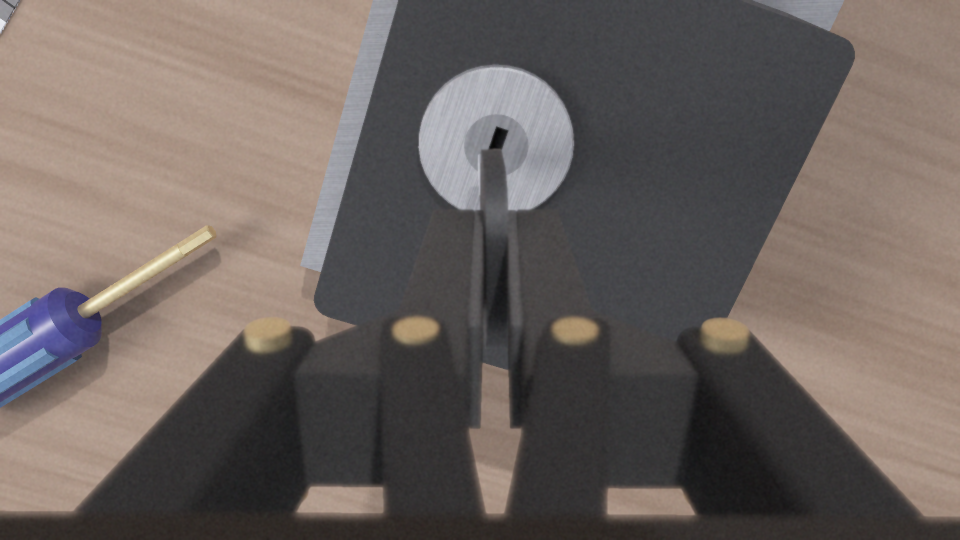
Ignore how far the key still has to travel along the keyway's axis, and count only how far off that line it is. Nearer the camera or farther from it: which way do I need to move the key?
Nearer the camera.
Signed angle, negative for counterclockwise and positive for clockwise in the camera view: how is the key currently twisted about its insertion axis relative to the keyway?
-19°
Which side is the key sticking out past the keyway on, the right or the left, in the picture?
left
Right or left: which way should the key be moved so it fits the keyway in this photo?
right
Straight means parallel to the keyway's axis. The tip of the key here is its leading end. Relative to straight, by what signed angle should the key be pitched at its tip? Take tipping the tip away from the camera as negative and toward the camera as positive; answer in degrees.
+2°
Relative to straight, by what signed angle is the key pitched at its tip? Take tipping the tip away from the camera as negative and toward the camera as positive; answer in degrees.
-2°
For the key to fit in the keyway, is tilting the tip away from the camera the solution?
No
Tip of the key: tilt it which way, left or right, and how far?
2° to the right
